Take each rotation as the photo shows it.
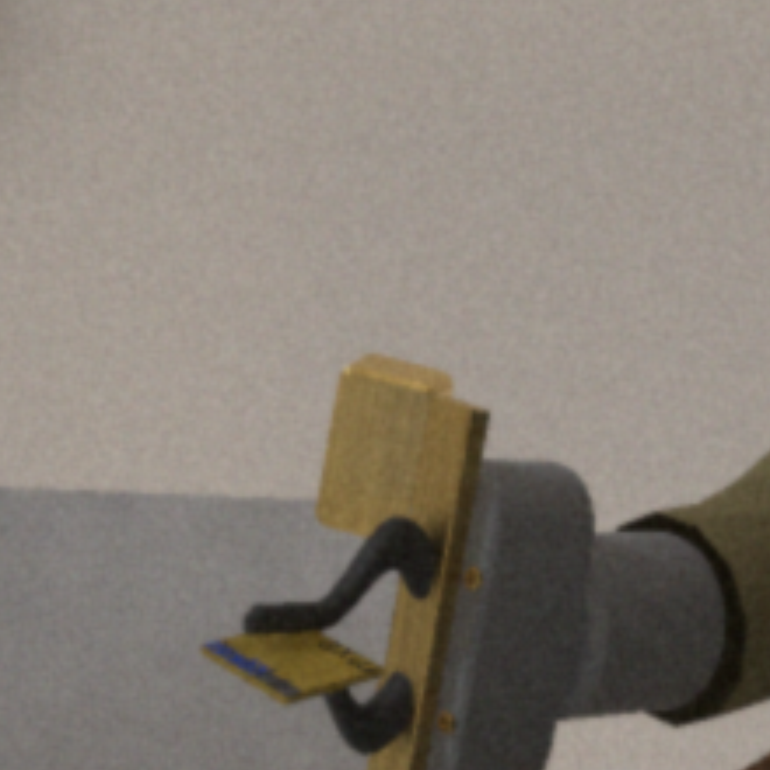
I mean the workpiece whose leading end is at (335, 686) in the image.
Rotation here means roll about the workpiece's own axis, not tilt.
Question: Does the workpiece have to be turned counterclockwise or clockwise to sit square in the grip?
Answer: Clockwise
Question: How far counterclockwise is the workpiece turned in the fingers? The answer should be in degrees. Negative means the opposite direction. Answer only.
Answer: 12
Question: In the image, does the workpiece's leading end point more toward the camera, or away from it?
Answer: Toward
